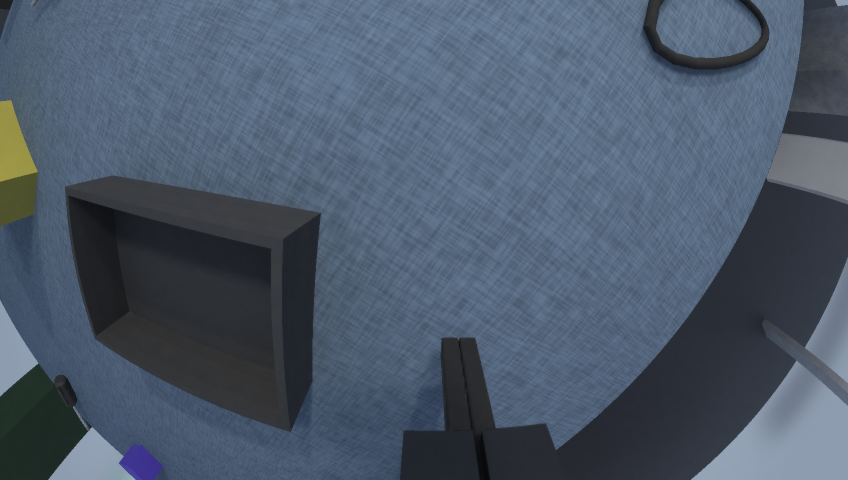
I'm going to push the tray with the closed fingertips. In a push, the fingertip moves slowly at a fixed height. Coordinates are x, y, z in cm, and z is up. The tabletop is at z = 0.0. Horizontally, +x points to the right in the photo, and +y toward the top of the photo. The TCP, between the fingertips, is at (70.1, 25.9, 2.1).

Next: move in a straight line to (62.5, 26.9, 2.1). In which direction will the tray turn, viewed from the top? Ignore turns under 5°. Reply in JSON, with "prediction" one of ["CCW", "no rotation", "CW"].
{"prediction": "no rotation"}

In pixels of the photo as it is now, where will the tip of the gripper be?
(267, 317)

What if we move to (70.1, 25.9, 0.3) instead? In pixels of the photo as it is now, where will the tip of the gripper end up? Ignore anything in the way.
(454, 321)
